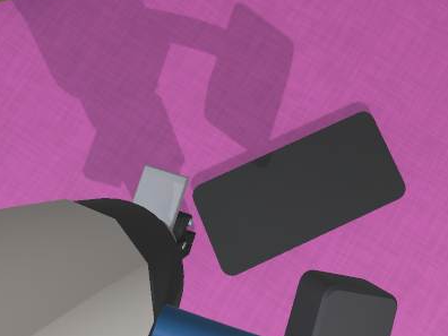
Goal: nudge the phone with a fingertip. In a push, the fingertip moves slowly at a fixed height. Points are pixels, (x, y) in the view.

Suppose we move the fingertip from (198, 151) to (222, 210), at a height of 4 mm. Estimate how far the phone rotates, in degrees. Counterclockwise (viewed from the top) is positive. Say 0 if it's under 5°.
19
